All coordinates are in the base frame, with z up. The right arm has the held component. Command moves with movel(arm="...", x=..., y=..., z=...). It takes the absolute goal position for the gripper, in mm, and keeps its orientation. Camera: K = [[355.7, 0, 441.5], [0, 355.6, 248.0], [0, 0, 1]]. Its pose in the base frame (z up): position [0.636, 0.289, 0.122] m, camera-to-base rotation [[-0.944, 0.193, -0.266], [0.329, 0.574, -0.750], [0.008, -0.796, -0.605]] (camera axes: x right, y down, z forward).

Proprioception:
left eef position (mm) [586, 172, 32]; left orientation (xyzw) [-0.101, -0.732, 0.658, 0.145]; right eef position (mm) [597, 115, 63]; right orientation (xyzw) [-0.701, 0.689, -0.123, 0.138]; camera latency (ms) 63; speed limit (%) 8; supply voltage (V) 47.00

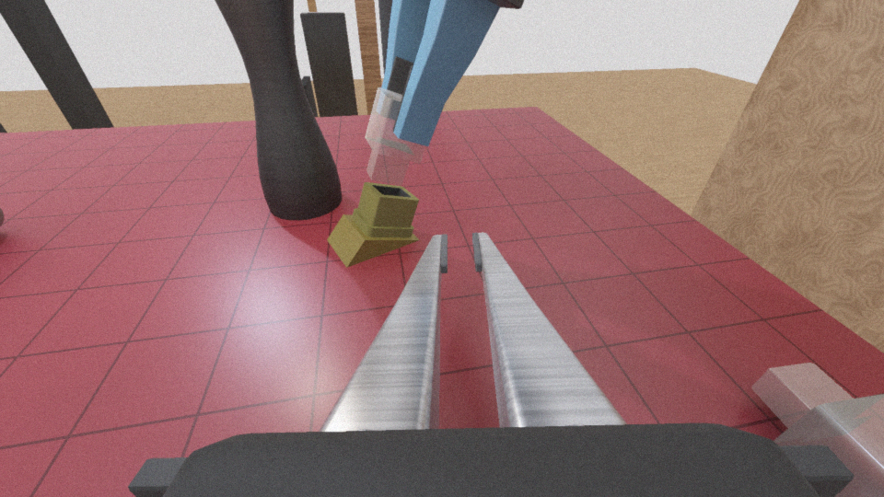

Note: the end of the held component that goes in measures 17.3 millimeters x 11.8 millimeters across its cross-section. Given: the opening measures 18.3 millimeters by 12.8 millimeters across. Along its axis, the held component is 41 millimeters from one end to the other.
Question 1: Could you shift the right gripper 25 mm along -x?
movel(arm="right", x=572, y=115, z=63)

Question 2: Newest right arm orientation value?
[-0.701, 0.689, -0.123, 0.138]
